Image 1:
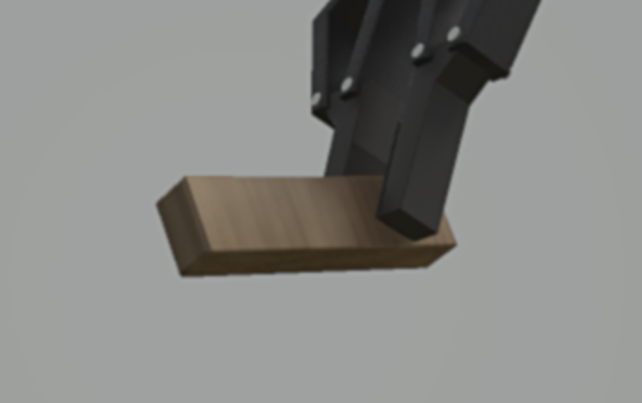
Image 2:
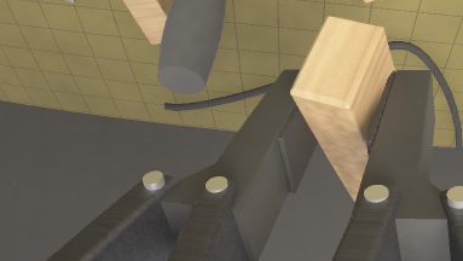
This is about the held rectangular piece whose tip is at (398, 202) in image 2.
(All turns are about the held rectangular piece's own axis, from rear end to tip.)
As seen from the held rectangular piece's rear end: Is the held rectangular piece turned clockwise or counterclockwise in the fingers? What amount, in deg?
clockwise, 14°
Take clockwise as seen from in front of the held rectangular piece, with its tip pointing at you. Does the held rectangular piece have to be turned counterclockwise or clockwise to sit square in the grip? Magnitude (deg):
clockwise, 14°
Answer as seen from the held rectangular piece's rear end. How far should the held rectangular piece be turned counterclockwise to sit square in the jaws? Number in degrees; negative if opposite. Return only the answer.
14
